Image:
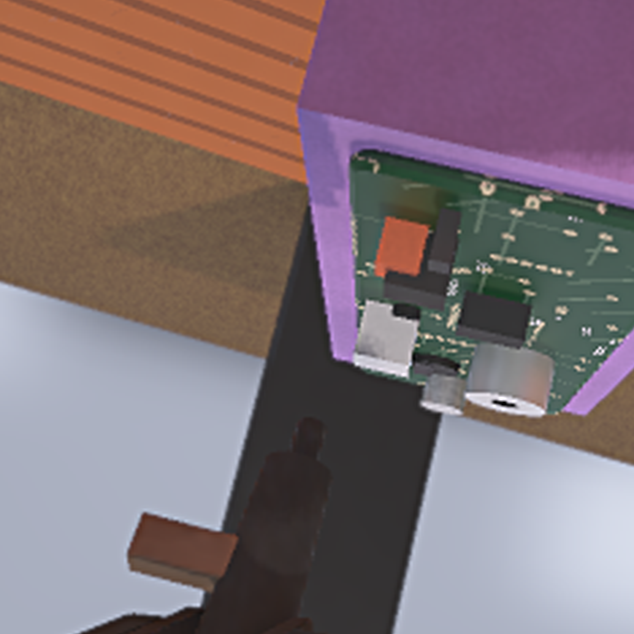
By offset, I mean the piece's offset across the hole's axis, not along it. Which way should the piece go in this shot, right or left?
It should go right.

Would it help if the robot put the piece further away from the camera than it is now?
Yes

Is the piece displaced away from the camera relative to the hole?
No

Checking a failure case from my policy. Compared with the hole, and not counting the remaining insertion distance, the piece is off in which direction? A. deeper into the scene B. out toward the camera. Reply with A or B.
B

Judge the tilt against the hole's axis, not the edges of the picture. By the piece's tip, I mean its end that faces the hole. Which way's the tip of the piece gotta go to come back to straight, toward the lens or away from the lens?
Toward

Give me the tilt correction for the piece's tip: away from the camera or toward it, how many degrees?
Toward the camera, 20°

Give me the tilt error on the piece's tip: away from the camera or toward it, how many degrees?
Away from the camera, 20°
